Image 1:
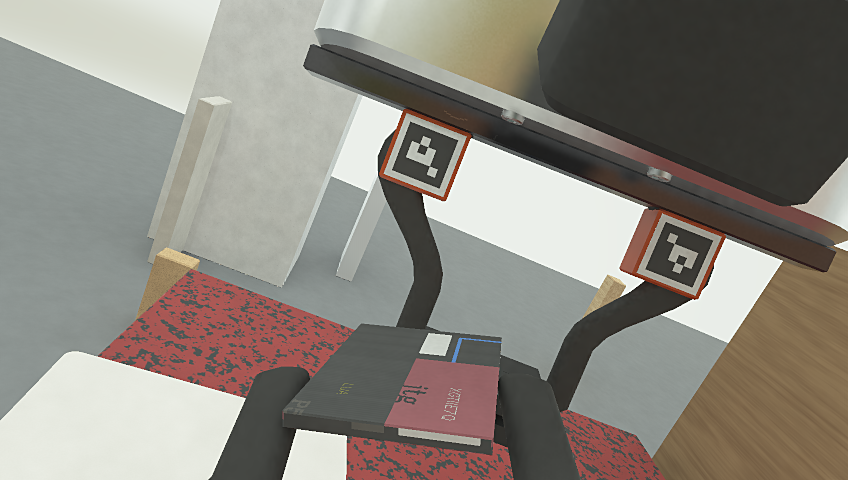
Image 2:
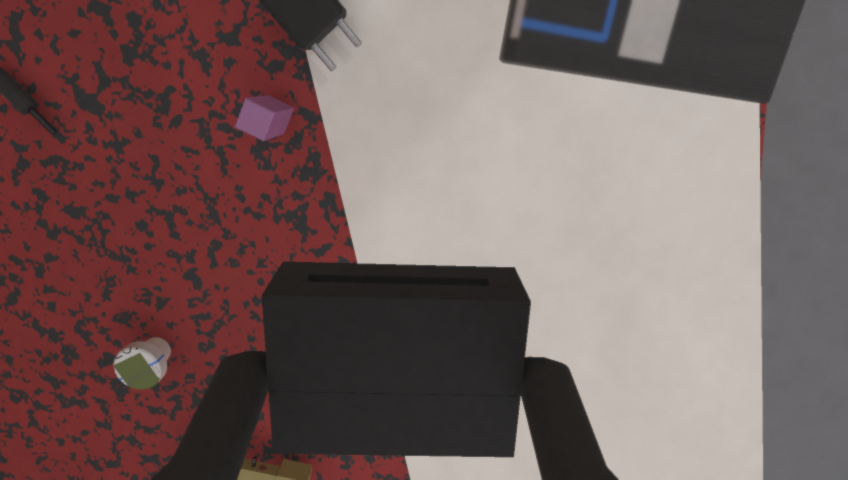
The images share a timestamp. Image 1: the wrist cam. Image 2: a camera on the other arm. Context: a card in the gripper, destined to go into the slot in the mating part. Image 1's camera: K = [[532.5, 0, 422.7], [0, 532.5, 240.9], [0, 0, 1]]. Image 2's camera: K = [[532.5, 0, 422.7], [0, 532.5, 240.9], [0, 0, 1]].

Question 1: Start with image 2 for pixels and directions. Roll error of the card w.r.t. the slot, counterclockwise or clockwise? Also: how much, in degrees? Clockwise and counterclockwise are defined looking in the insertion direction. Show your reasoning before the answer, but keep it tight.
Across its leading end, its midline runs from (505, 63) to (757, 102)
Matched to the slot, that would run from (488, 60) to (795, 108)
So it's rolled about 19° counterclockwise
Answer: counterclockwise, 19°
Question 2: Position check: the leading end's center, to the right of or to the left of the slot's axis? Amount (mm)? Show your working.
Leading end at (645, 85), slot at (398, 280)
Gap along the axis ≈ 26.8 mm
Pushed straight in, it lands at (595, 389)
Its miss has a component of 197.7 px right
Scale that way ≈ 8.94 px/mm
Offset = 197.7 / 8.94 = 22.1 mm
Answer: right, 22.1 mm
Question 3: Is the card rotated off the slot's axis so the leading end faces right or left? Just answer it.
left
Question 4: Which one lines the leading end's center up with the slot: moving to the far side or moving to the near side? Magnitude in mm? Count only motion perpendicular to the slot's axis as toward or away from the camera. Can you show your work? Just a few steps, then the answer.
Image 2: leading end at (645, 85), slot at (398, 280)
Image 1: leading end at (429, 335), slot at (475, 411)
Let g be the gap along the axis, d the offset away from image 2's camera, and s the offset to the right in image 2
s ≈ 22.1 mm
In image 2 it looks 14.9 mm out along the axis: 0.92 g + 0.39 d - 0.07 s = 14.9
In image 1 it looks -7.0 mm across the axis (right is positive): -0.55 d - 0.84 s = -7.0
Solving: g = 26.8 mm, d = -21.0 mm
Answer: far side, 21.0 mm
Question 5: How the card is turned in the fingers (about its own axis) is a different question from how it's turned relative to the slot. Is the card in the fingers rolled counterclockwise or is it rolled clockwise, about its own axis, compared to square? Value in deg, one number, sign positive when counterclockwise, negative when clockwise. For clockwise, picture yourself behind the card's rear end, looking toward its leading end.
0
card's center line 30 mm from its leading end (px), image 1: (388, 424)
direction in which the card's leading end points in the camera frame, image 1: [0.17, -0.16, 0.97]
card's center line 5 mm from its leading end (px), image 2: (664, 13)
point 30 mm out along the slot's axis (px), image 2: (403, 40)
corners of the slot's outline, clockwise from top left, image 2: (308, 274), (488, 278), (490, 286), (304, 281)
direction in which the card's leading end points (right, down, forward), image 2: [-0.15, 0.93, 0.33]
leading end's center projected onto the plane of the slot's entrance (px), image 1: (437, 288)
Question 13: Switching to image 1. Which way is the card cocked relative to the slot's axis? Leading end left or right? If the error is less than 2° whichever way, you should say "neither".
right
